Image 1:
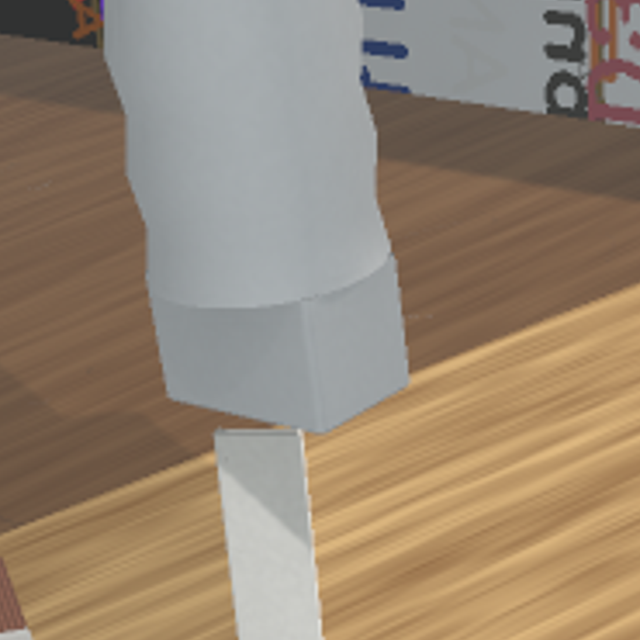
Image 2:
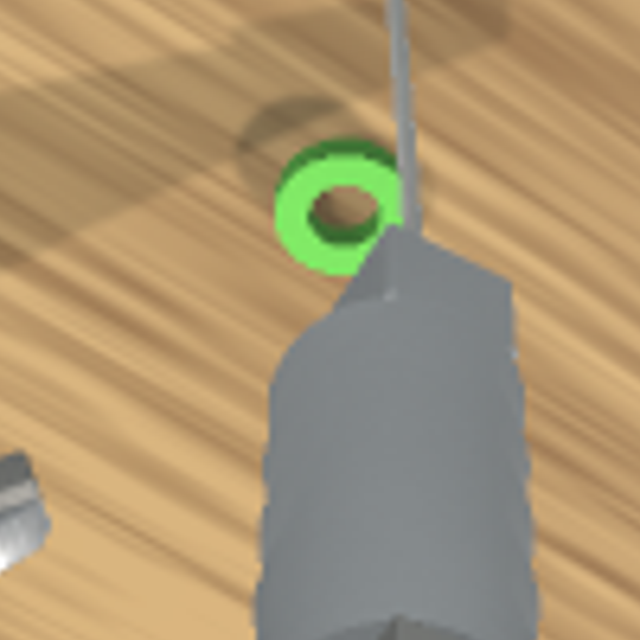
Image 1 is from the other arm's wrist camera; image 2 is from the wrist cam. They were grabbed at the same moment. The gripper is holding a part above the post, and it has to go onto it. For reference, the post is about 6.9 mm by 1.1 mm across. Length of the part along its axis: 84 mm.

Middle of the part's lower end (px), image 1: [288, 392]
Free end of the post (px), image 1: [257, 429]
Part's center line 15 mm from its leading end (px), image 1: [257, 190]
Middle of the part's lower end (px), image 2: [396, 335]
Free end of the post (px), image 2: [415, 273]
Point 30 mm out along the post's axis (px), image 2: [433, 524]
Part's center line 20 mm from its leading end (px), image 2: [396, 492]
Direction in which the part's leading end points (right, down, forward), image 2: [0.00, -0.62, 0.79]
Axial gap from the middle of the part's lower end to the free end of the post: 3.5 mm
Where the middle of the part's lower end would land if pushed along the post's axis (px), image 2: [394, 309]
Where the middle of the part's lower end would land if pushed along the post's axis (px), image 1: [292, 437]
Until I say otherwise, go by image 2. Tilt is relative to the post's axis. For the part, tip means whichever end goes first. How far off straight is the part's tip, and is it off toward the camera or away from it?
3°, away from the camera
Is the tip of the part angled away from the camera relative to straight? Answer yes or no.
yes
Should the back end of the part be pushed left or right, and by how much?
Right, 2°
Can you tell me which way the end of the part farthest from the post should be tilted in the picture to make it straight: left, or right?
Right
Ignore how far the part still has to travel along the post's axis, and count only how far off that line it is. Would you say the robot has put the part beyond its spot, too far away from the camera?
Yes
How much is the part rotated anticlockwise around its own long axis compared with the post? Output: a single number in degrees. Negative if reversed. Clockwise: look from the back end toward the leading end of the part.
-30
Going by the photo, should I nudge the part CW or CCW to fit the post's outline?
Nudge it 30° CCW.
